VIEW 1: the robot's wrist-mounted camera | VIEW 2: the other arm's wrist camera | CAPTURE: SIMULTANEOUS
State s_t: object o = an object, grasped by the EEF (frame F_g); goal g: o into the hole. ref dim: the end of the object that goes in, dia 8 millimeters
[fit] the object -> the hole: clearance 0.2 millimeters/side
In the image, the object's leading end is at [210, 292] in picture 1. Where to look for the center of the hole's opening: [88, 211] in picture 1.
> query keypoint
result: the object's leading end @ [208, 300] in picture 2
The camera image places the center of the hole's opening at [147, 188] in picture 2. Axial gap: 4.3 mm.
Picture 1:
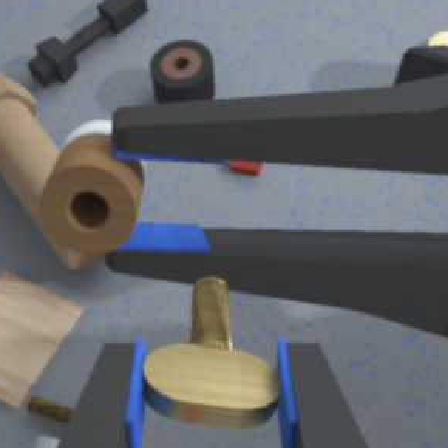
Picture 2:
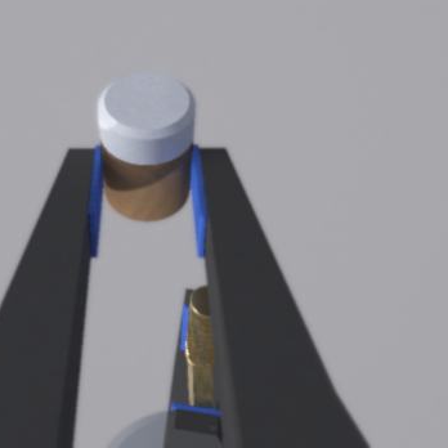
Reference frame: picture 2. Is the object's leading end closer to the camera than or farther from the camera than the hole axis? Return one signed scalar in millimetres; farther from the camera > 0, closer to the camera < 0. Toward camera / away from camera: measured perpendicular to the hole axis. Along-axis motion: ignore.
-26
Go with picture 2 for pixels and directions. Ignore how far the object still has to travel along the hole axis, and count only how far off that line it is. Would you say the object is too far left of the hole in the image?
No
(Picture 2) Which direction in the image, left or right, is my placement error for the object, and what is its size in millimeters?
Right, 15 mm
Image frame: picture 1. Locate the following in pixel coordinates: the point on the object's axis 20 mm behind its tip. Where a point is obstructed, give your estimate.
[210, 345]
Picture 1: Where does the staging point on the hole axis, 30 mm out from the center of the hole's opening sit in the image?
[65, 283]
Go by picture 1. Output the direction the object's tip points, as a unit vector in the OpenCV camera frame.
[0.06, -0.58, 0.82]
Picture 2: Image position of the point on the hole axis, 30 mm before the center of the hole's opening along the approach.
[147, 259]
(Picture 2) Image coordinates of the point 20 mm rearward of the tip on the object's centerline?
[202, 344]
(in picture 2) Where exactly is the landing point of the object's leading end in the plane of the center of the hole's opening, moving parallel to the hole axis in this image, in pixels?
[209, 289]
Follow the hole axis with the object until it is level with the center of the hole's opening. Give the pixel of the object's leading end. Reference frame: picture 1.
[210, 282]
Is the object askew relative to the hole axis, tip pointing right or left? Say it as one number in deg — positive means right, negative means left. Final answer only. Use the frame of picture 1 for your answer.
0
